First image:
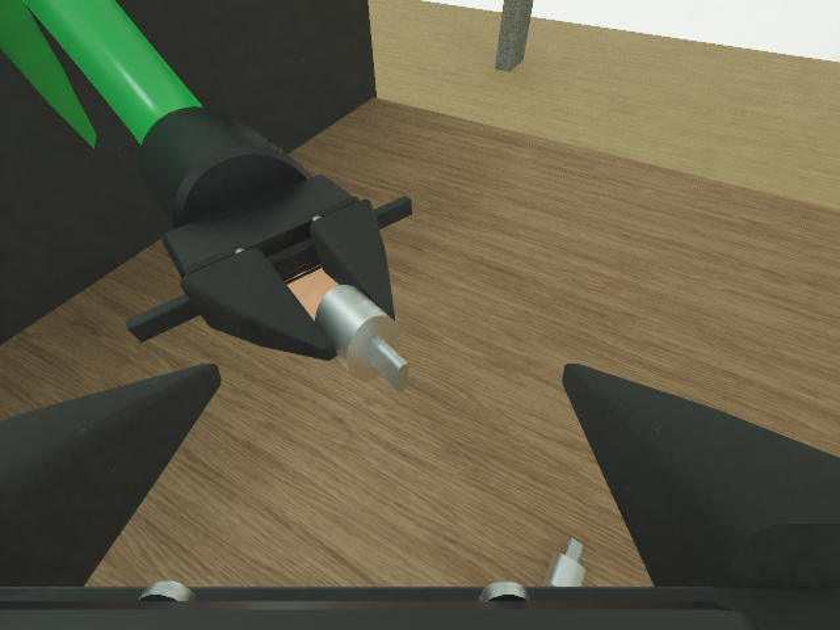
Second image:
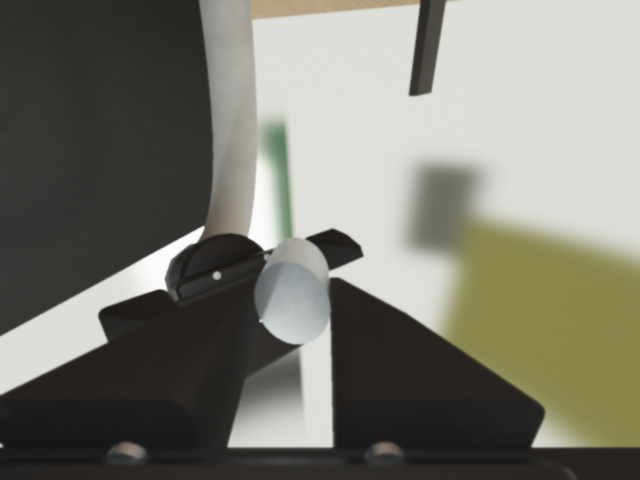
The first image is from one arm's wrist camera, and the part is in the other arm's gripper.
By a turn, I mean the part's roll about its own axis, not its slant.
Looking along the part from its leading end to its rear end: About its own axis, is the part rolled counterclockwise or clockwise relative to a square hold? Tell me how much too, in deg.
clockwise, 16°

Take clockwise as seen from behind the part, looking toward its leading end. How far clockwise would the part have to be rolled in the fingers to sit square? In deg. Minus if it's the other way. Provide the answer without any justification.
+16

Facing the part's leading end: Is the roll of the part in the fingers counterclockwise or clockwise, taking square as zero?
clockwise

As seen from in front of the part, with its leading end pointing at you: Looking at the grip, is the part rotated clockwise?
yes
